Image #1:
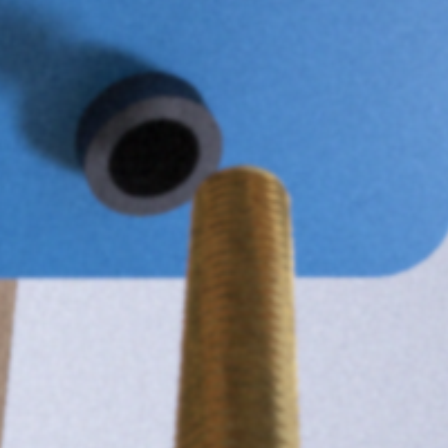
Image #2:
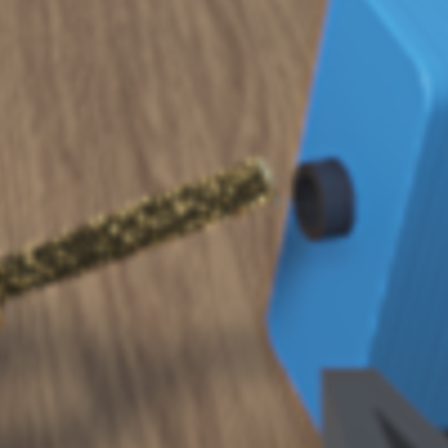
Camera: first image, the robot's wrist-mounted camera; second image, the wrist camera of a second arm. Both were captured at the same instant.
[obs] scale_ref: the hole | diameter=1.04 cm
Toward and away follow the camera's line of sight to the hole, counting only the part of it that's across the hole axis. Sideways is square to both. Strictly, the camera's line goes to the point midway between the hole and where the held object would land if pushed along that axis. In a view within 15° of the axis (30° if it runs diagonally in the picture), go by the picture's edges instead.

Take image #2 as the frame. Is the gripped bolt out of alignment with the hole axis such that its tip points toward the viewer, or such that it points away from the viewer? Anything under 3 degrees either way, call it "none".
toward
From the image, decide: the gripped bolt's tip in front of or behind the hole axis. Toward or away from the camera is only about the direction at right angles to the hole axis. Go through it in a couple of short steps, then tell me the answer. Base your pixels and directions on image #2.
Image #2: tip at (265, 178), hole at (308, 201)
Image #1: tip at (240, 202), hole at (153, 159)
Let g be the gap along the axis, d the offset away from image #2's camera, and s the offset downward in image #2
s ≈ -5.3 mm
In image #2 it looks 7.1 mm out along the axis: 0.92 g + 0.4 d = 7.1
In image #1 it looks 8.3 mm out along the axis: 0.56 g - 0.82 d + 0.14 s = 8.3
Solving: g = 9.6 mm, d = -4.4 mm
=> in front
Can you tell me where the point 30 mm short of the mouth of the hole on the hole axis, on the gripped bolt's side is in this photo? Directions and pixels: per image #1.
(231, 319)
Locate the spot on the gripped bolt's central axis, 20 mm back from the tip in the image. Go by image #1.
(238, 312)
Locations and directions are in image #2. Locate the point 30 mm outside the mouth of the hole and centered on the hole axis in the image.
(158, 222)
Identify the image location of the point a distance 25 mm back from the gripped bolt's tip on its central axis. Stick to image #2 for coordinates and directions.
(140, 227)
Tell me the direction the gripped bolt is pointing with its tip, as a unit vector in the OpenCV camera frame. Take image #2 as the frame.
[0.93, -0.36, 0.12]
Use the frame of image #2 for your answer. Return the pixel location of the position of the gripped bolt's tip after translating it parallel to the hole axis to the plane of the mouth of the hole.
(313, 172)
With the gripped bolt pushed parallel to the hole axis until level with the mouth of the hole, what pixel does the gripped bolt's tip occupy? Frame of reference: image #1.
(214, 157)
